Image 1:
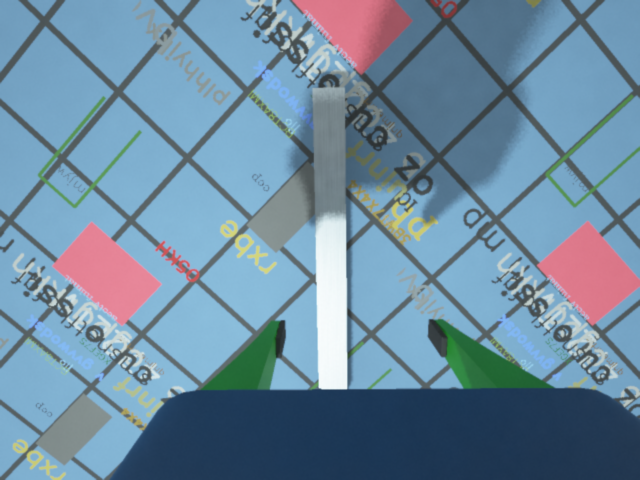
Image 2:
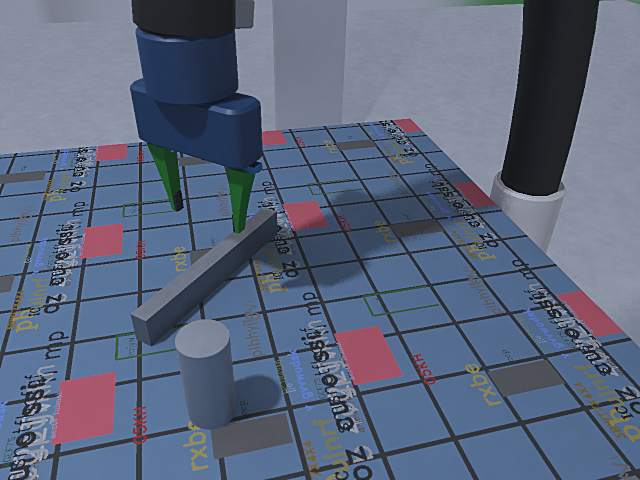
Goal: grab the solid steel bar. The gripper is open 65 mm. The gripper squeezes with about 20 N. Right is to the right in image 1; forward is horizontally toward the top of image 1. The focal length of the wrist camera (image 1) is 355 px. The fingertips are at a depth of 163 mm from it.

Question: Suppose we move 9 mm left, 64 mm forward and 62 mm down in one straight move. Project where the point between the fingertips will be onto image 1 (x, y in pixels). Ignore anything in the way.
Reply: (333, 183)

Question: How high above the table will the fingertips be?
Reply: 22 mm

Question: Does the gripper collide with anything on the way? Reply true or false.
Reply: false

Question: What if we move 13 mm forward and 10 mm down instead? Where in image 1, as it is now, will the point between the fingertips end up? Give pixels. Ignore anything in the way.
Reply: (355, 294)

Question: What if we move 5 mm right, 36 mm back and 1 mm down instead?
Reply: (365, 398)

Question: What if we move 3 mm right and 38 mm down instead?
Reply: (356, 300)
